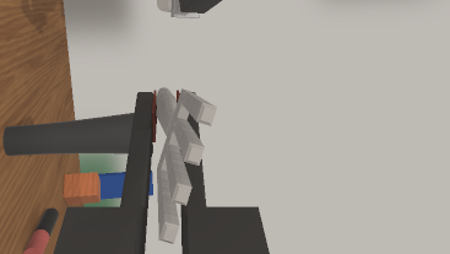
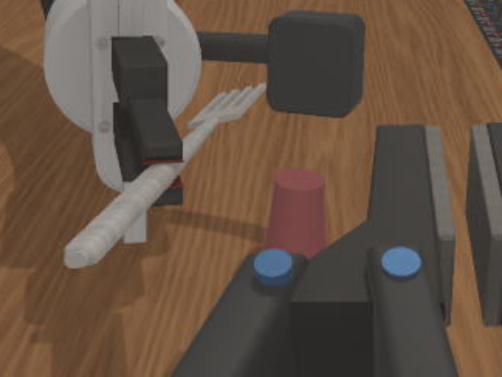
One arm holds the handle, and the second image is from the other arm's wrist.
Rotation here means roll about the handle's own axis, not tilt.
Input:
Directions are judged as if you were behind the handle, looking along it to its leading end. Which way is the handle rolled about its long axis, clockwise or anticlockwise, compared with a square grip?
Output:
Clockwise
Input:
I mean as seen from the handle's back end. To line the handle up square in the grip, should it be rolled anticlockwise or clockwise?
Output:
Anticlockwise
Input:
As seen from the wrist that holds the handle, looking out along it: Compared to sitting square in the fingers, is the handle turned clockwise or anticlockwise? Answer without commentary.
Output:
Clockwise
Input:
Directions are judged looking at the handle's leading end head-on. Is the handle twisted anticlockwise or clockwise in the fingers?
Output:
Anticlockwise
